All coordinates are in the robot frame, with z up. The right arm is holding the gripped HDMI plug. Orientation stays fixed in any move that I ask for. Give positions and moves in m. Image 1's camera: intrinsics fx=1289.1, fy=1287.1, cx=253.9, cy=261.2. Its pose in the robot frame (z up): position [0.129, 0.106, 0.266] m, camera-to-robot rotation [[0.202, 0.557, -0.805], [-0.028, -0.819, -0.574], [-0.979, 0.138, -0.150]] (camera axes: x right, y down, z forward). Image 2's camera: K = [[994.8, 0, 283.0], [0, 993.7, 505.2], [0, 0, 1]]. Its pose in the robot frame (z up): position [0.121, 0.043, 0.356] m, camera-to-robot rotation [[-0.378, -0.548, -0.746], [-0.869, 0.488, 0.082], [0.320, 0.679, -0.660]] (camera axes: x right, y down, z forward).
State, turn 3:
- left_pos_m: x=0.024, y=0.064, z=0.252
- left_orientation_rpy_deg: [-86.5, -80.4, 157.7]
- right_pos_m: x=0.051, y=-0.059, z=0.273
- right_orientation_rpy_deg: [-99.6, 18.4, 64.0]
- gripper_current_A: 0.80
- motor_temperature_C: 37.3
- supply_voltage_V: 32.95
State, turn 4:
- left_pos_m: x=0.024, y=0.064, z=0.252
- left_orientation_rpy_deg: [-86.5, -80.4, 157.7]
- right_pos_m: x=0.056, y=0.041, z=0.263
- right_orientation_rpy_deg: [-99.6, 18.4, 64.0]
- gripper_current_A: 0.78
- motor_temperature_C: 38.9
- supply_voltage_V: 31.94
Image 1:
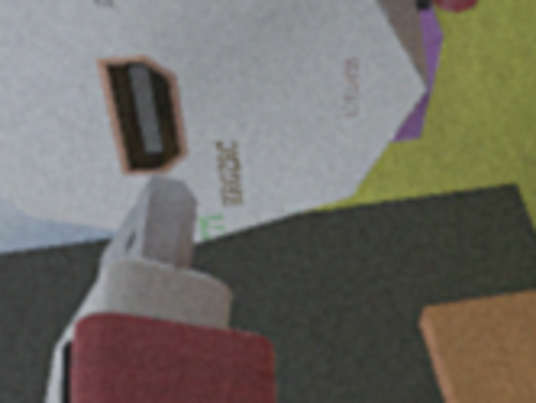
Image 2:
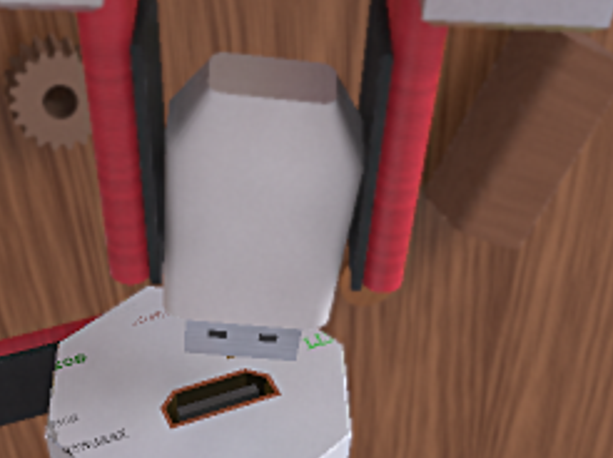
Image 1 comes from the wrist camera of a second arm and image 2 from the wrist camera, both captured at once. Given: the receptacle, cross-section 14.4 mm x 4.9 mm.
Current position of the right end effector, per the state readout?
x=0.056, y=0.041, z=0.263
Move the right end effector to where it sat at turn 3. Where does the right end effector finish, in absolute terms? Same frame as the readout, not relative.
x=0.051, y=-0.059, z=0.273
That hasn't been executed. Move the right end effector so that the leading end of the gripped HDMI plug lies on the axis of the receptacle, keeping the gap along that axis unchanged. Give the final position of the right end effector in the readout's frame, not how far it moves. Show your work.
Now at x=0.056, y=0.041, z=0.263
Move by x=0.001, y=0.003, z=0.001
x: 0.056 + 0.001 = 0.057
y: 0.041 + 0.003 = 0.044
z: 0.263 + 0.001 = 0.264
Final answer: x=0.057, y=0.044, z=0.264
